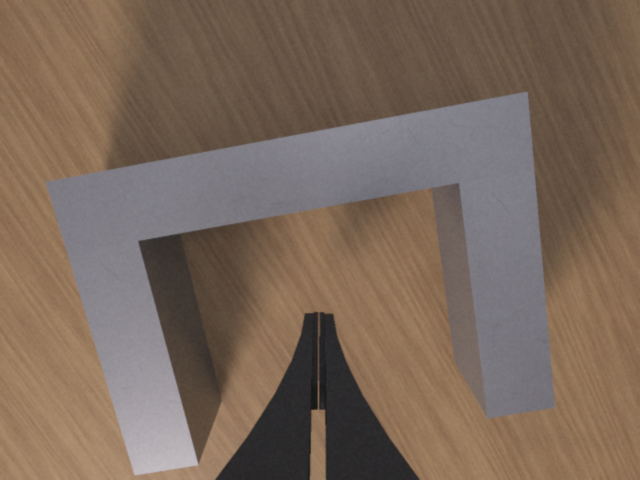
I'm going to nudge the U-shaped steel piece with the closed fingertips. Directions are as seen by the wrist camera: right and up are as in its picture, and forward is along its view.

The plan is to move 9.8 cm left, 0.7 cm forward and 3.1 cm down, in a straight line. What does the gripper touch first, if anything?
The U-shaped steel piece

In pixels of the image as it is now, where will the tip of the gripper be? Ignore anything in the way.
(13, 414)

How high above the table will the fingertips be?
1.2 cm
